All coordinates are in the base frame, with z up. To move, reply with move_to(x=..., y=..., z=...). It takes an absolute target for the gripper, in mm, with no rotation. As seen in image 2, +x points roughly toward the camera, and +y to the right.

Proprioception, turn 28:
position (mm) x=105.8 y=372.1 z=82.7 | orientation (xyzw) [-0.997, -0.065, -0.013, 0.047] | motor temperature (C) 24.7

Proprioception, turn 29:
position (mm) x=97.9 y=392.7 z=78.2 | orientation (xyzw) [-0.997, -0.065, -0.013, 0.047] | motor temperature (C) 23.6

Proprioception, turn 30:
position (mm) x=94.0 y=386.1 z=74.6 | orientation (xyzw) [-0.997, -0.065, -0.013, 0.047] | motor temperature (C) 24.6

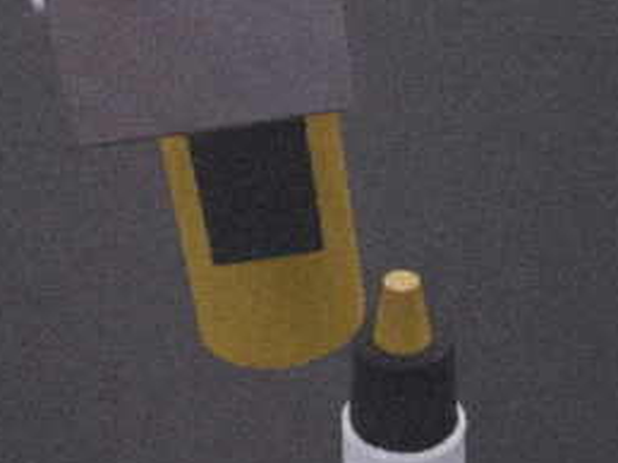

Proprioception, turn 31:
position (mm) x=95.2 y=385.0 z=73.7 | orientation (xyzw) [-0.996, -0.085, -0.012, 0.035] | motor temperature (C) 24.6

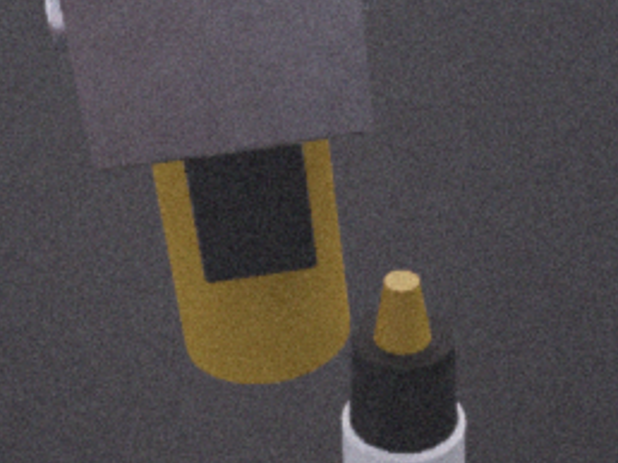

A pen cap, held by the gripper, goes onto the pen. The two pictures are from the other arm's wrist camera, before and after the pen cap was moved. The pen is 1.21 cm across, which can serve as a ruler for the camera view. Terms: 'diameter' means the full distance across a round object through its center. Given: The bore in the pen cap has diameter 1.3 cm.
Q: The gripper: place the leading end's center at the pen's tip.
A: move_to(x=84.1, y=397.9, z=72.2)

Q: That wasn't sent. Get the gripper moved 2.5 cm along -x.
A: move_to(x=70.2, y=385.0, z=73.7)

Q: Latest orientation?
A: [-0.996, -0.085, -0.012, 0.035]
